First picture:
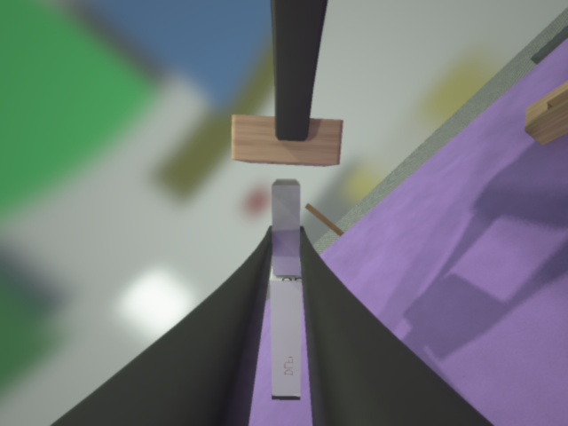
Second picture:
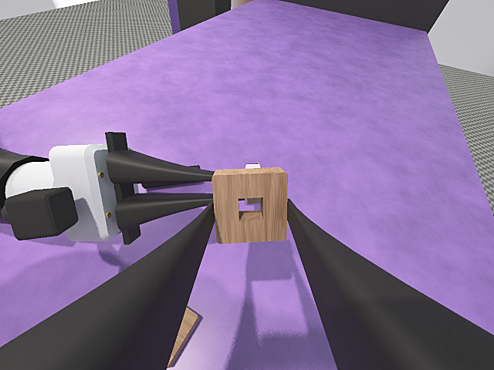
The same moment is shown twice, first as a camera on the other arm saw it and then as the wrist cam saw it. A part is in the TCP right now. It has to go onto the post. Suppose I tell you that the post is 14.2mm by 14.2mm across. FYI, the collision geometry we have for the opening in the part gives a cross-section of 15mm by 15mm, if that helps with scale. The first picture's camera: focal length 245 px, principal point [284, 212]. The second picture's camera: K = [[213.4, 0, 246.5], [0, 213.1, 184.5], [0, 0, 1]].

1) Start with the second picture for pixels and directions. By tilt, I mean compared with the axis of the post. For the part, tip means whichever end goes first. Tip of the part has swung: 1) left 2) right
1
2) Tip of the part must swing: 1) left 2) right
2
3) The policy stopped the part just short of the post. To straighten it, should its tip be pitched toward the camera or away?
Its tip should be pitched away from the camera.
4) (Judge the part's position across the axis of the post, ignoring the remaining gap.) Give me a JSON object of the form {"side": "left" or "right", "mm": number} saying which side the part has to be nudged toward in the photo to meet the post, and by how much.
{"side": "right", "mm": 3}
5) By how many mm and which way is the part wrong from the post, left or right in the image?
3 mm left
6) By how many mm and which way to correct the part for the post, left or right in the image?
3 mm right
